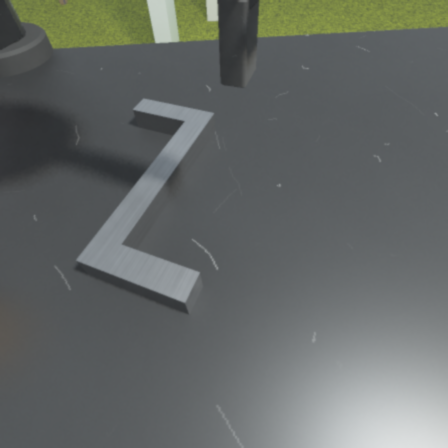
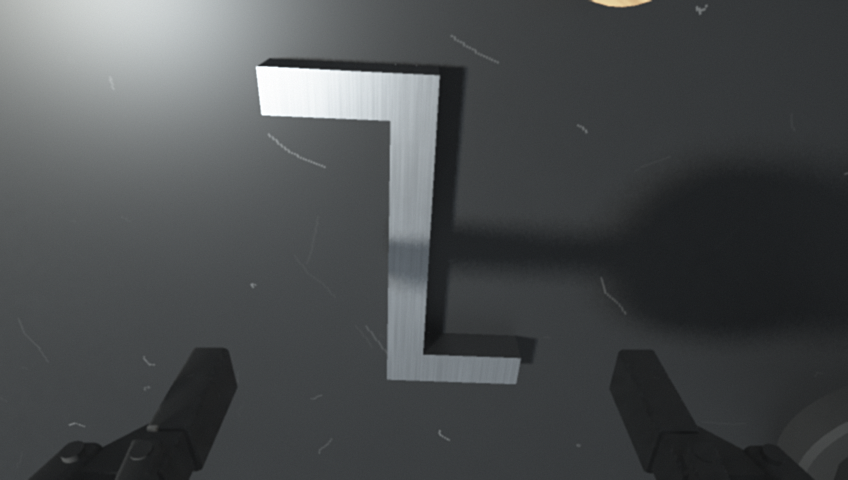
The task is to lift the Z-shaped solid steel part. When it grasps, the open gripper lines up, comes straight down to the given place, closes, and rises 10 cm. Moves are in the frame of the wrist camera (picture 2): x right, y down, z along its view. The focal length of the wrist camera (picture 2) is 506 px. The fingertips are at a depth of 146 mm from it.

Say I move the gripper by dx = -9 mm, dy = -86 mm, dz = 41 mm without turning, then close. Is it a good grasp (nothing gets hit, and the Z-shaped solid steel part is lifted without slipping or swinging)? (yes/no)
no

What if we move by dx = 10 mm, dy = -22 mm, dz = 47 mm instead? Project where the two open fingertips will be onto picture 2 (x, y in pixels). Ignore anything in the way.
[305, 280] and [592, 281]

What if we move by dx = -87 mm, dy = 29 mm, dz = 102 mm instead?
[134, 374] and [357, 375]

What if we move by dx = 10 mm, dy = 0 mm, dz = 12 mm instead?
[281, 358] and [632, 360]

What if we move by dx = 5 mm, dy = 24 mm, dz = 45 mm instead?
[290, 402] and [580, 404]

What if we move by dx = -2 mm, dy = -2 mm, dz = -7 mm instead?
[218, 368] and [615, 370]

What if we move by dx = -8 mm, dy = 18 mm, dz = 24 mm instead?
[238, 402] and [563, 404]
